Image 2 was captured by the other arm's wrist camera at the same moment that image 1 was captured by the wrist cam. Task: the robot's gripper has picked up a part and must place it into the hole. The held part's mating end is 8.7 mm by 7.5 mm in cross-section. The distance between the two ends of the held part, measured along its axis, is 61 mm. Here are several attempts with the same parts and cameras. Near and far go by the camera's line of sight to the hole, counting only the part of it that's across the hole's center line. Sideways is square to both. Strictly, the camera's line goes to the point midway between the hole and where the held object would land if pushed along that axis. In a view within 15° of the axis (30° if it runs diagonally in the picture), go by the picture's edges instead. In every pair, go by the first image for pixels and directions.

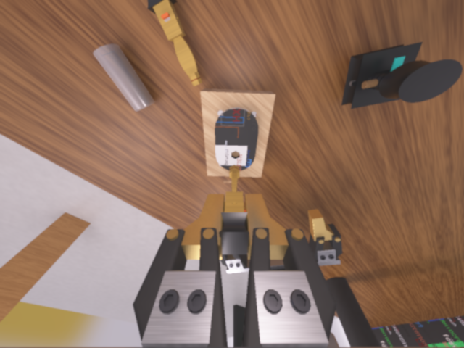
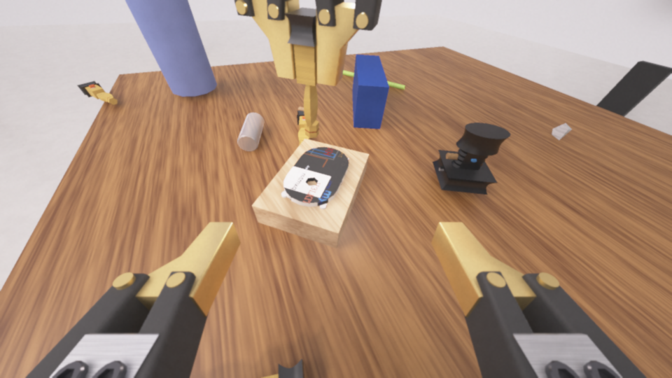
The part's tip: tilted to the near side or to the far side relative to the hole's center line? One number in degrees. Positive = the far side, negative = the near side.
0
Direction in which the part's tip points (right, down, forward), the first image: [0.00, -0.57, 0.82]
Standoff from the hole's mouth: 3.53 cm

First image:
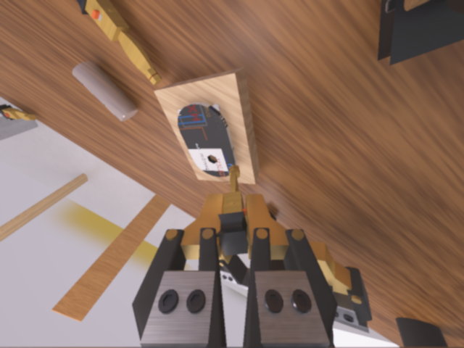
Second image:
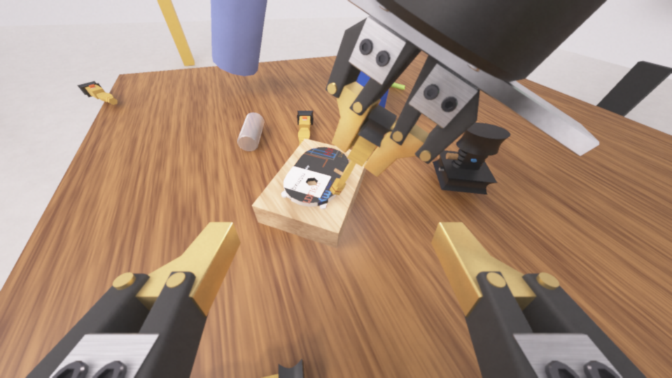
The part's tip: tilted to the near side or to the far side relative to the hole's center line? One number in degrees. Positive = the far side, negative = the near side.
16
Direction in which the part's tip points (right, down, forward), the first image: [0.00, -0.57, 0.82]
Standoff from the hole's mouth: 0.39 cm

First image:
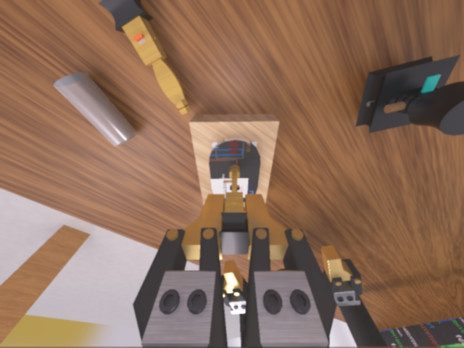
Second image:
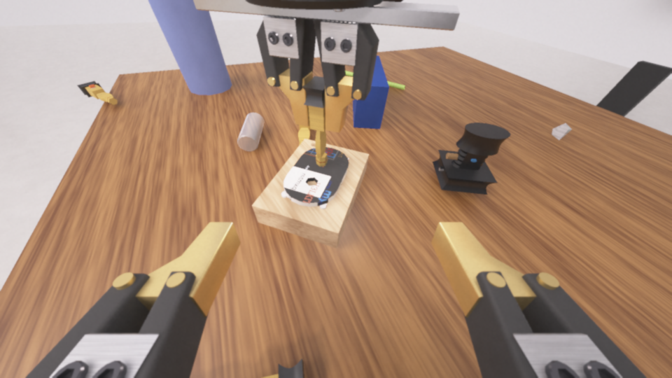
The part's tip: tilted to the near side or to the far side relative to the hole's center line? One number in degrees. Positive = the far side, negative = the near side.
0
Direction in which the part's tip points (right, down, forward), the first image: [0.00, -0.57, 0.82]
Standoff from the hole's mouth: 0.11 cm
